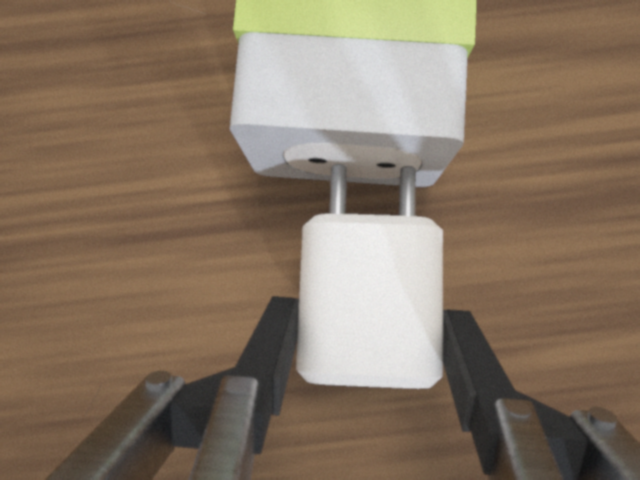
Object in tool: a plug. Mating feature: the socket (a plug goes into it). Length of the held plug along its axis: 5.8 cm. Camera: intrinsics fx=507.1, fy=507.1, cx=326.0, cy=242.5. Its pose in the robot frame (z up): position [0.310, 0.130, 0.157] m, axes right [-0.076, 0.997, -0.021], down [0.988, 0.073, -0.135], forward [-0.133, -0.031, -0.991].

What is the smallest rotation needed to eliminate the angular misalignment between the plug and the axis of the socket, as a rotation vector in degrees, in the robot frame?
[0, 1, -2]
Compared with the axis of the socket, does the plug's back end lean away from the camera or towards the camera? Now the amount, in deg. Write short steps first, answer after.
If it were straight, the plug would be seen about 74° from end-on
It's seen about 72° from end-on
Its back end leans 74 - 72 = 2° towards the camera, so its tip points away from the camera
Answer: Towards, 2 degrees
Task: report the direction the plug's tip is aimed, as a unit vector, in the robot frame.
[-1.00, -0.04, -0.02]
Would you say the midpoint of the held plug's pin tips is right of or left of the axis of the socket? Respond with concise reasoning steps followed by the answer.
Tip at (373, 166), socket at (351, 163)
Gap along the axis ≈ 0.6 mm
Pushed straight in, it lands at (373, 164)
Its miss has a component of 21.8 px right
Scale that way ≈ 3.62 px/mm
Offset = 21.8 / 3.62 = 6.0 mm
Answer: Right
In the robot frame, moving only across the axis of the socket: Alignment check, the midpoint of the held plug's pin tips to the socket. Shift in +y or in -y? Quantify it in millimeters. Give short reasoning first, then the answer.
Move right ≈ -6.0 mm, along [0.00, 1.00, 0.03]
Move away from the camera ≈ -0.5 mm, along [0.00, 0.03, -1.00]
y: -6.0 × 1.0 + -0.5 × 0.03 = -6.0 mm
Answer: -y, 6.0 mm
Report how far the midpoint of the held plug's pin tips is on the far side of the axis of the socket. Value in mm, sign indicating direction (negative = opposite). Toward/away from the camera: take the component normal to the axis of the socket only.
+0.5
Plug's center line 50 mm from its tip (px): (368, 351)
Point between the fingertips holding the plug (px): (369, 318)
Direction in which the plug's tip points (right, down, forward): [0.04, -0.99, 0.16]
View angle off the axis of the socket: 73 degrees
